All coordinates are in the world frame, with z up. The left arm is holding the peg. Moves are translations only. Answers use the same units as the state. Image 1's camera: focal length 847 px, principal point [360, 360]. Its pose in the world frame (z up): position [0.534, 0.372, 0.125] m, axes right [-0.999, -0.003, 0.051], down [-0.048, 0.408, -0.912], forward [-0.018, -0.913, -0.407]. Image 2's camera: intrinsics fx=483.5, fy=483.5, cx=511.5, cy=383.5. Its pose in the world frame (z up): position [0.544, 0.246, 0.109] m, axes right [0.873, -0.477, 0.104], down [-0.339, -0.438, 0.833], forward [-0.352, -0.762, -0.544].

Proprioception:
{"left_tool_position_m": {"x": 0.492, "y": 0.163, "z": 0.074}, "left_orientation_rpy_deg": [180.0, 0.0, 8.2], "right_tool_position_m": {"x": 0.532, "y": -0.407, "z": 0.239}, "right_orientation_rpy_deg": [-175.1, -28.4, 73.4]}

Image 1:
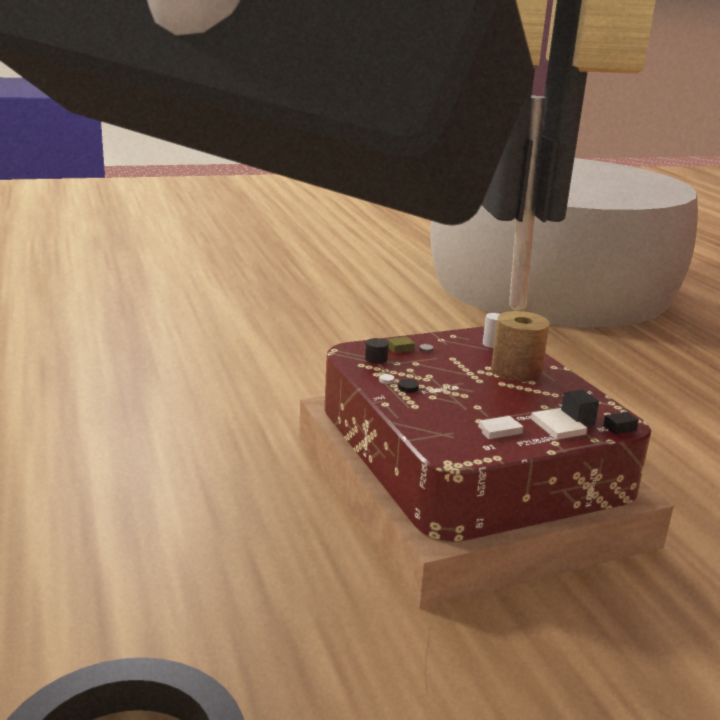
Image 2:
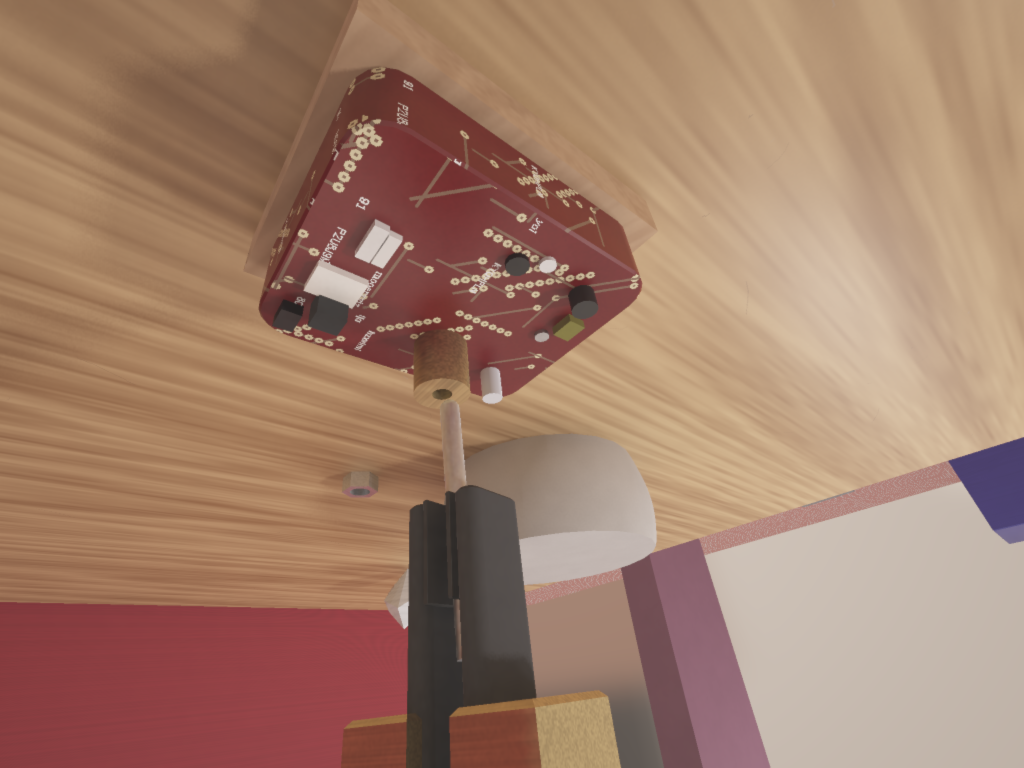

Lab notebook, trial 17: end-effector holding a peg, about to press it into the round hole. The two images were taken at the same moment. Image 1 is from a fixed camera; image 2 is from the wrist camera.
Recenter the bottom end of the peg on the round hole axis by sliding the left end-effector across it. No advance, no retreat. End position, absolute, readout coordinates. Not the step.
{"x": 0.490, "y": 0.163, "z": 0.074}
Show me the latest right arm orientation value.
[-175.1, -28.4, 73.4]
